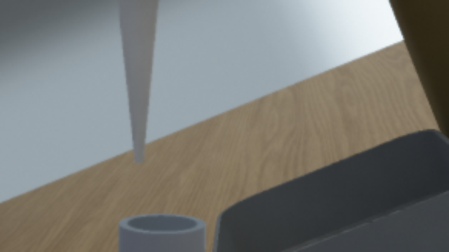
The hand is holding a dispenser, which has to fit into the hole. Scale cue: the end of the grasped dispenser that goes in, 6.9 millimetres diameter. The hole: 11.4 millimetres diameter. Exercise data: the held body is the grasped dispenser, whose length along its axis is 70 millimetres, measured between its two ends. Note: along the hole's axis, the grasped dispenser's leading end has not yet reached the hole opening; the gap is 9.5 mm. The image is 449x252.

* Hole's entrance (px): [162, 223]
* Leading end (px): [139, 162]
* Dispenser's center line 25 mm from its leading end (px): [138, 8]
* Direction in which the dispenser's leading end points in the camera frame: [0.00, 1.00, 0.09]
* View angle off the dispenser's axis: 80 deg
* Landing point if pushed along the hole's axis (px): [138, 219]
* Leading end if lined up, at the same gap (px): [162, 165]
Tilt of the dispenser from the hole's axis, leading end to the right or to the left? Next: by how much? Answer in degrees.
Right, 1 deg
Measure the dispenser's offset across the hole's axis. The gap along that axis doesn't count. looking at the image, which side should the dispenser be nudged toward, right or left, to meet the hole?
right
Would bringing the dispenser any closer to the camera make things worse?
No
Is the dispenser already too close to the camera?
No
